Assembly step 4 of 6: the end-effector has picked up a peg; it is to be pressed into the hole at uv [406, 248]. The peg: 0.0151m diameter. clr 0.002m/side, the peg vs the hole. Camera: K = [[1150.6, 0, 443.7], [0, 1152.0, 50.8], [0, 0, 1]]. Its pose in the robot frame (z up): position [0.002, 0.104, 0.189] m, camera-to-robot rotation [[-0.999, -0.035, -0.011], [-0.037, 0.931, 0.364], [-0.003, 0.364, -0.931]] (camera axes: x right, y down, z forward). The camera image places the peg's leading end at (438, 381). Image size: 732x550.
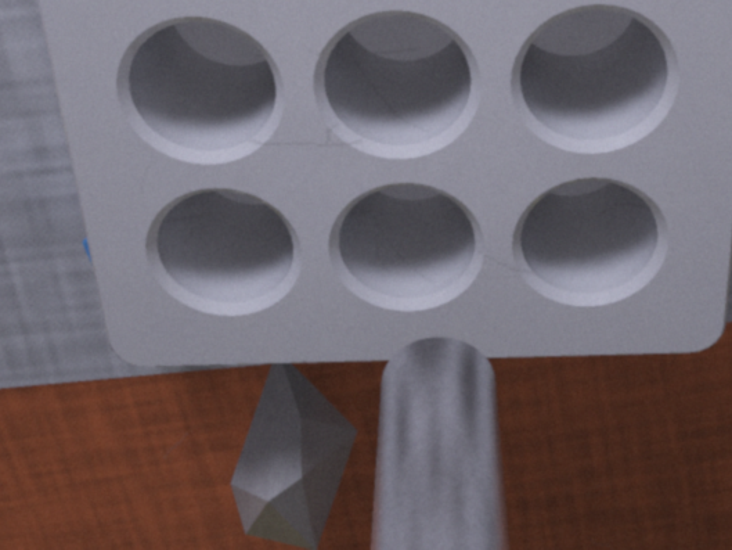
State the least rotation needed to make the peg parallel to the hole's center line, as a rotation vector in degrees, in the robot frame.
[-5, 0, 0]

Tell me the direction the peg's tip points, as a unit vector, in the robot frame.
[0.01, 0.01, -1.00]

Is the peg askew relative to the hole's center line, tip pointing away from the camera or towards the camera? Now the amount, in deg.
5° away

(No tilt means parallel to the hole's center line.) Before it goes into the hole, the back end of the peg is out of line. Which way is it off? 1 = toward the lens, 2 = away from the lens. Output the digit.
1

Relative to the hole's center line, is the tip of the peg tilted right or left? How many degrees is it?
0°

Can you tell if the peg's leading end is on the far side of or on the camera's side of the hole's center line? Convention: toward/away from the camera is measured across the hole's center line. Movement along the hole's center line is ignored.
Far side

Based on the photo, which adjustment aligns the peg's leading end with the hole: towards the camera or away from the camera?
Towards
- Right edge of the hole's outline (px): (475, 250)
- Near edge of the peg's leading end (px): (440, 338)
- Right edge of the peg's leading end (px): (489, 382)
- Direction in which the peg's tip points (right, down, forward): [-0.01, -0.36, 0.93]
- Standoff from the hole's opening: 13 mm
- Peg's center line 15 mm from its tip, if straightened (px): (438, 469)
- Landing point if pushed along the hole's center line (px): (439, 316)
